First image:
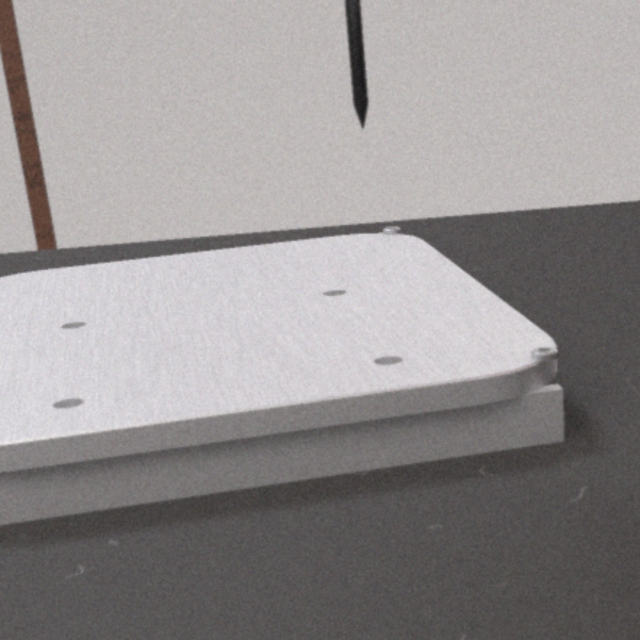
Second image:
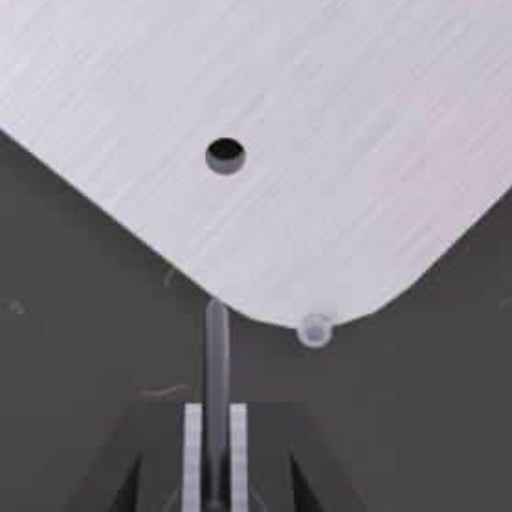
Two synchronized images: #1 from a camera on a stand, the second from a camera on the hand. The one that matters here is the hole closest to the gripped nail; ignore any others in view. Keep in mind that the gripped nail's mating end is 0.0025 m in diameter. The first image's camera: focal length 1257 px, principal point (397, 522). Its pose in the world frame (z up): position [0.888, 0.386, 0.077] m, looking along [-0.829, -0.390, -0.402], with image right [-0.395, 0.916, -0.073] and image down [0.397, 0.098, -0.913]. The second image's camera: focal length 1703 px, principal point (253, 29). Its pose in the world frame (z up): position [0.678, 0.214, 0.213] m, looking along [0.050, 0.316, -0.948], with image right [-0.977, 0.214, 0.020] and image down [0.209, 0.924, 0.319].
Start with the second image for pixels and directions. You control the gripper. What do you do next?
Shift the gripped nail 1.2 mm right. Then slide it straight in.

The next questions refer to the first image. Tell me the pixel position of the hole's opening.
(388, 360)

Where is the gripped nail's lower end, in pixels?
(362, 128)

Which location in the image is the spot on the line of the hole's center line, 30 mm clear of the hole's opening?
(374, 184)

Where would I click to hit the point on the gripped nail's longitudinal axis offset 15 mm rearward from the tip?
(354, 29)

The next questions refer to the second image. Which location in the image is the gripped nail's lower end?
(216, 297)

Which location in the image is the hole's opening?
(225, 156)

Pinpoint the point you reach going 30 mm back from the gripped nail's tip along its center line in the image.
(215, 457)

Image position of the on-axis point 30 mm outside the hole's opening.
(226, 263)

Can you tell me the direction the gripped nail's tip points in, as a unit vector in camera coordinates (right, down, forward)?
[-0.02, -0.32, 0.95]

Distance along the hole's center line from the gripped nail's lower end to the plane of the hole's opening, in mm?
39.1 mm

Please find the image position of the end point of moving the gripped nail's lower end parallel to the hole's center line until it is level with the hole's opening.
(216, 152)

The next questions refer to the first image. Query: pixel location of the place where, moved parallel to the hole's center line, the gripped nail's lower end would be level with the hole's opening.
(381, 361)
